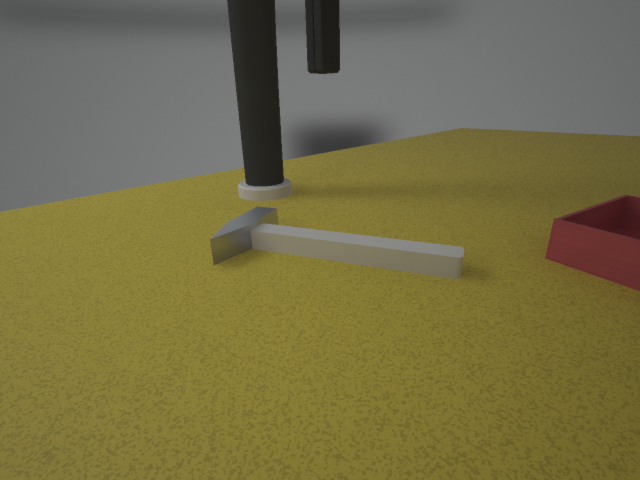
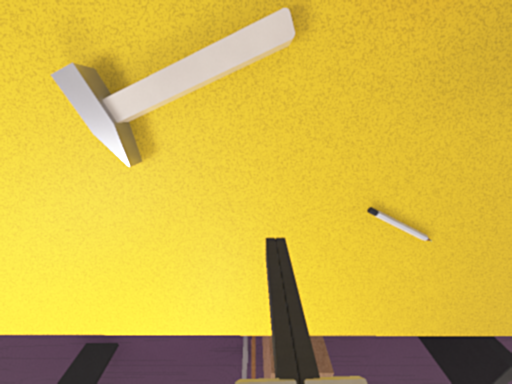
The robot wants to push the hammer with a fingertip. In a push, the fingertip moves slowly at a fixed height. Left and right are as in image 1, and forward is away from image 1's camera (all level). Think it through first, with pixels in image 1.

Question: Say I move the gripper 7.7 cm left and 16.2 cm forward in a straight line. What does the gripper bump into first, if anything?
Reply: Path of the gripper's tip: (323, 73) to (240, 83)
Height above the table: 16.7 cm to 16.7 cm
Nothing is in the way.
Answer: Nothing
